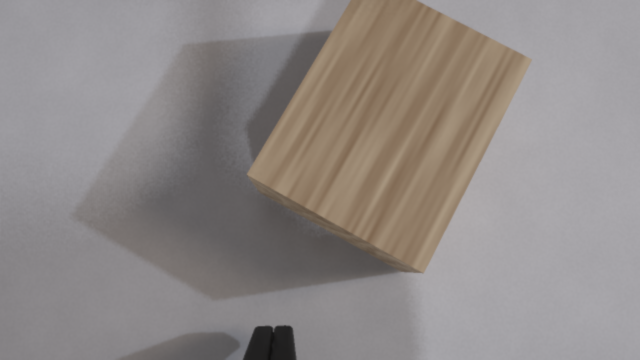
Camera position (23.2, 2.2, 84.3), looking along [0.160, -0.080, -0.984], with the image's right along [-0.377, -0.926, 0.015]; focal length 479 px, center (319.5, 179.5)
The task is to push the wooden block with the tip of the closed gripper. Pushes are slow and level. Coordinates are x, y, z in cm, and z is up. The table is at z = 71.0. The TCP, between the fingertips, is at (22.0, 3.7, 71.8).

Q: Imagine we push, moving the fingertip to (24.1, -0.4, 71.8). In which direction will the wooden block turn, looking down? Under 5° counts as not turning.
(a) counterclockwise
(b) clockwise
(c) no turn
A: a

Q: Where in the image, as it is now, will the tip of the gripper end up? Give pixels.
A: (393, 196)
